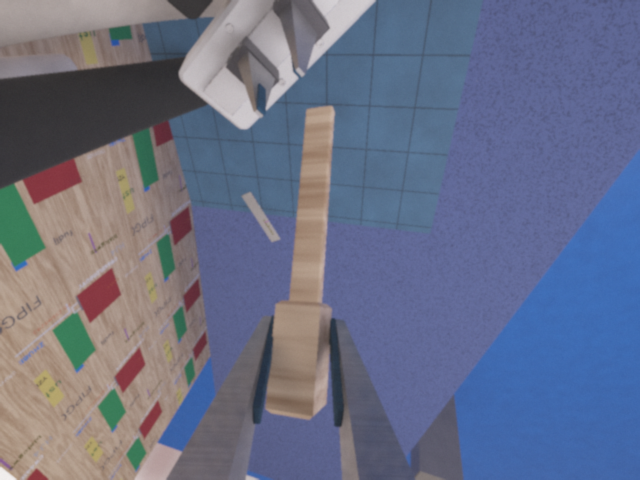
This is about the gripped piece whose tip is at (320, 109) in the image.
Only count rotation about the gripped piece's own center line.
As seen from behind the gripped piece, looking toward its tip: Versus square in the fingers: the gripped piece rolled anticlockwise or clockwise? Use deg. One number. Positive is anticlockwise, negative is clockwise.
19.0
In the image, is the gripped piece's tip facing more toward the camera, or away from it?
Away
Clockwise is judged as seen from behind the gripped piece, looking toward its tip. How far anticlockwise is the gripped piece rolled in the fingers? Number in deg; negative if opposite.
19.0
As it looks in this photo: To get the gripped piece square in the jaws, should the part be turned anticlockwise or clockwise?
Clockwise
